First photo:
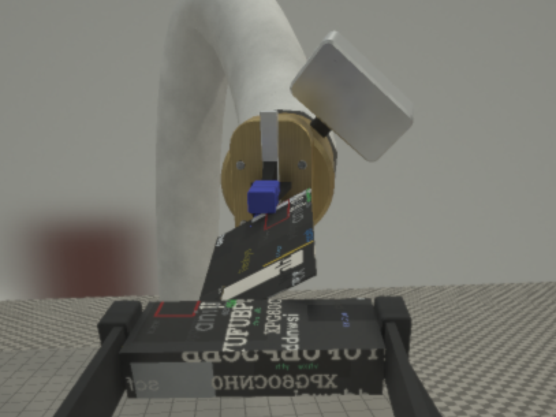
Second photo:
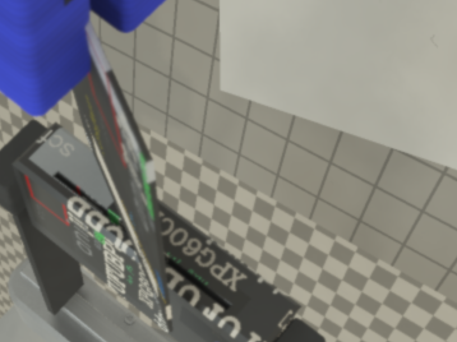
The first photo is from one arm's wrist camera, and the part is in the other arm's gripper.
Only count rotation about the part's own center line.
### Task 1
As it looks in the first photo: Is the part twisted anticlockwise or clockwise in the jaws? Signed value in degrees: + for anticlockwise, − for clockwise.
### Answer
28
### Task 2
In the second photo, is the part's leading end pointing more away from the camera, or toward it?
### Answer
away
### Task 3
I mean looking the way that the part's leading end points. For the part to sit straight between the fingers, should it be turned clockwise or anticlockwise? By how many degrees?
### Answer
28 degrees anticlockwise
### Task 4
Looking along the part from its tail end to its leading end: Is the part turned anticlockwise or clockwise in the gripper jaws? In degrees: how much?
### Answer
28 degrees clockwise
